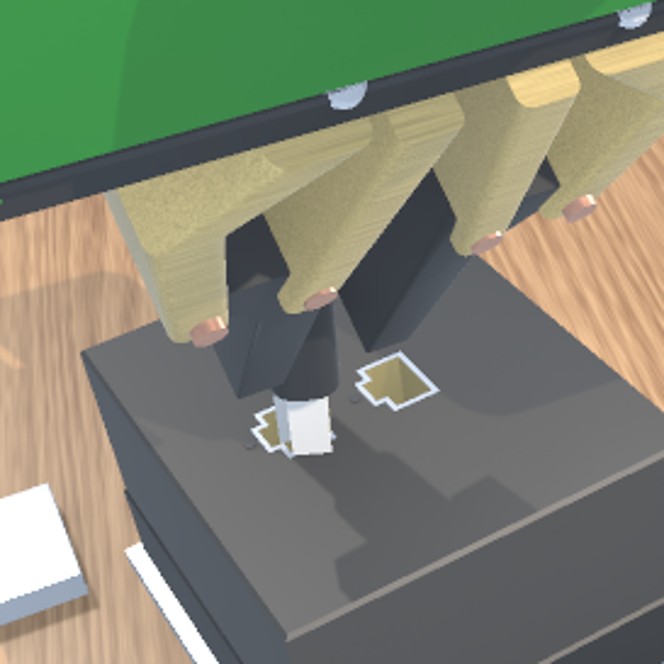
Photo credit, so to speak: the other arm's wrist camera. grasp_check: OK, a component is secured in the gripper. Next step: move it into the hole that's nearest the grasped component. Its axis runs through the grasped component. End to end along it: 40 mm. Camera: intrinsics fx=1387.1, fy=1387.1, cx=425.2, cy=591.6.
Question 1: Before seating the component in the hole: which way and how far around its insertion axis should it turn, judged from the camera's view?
counterclockwise 25°

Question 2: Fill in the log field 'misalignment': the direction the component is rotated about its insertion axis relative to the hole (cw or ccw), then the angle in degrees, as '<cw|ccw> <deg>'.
cw 25

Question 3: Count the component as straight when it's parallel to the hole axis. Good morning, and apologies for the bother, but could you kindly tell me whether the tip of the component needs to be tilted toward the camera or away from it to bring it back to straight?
Toward

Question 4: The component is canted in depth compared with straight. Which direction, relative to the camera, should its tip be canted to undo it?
Toward the camera

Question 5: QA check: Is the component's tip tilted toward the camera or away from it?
The tip is tilted 6° away from the camera.

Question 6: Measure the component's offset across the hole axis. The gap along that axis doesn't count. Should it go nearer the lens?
No

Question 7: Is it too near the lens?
Yes

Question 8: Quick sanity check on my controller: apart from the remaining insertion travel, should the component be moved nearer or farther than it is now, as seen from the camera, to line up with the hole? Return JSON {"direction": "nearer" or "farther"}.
{"direction": "farther"}

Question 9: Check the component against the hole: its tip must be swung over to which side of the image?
Right

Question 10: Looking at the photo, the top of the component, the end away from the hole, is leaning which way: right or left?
right

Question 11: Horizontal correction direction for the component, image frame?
left
